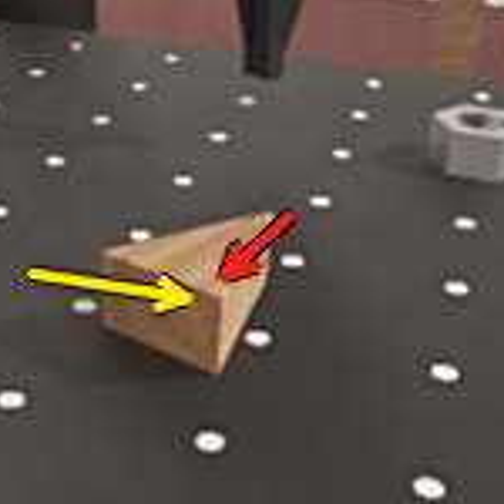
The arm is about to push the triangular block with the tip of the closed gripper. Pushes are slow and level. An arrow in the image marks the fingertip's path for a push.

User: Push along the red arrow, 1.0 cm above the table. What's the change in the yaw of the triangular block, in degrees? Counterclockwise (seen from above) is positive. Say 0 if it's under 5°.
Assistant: -29
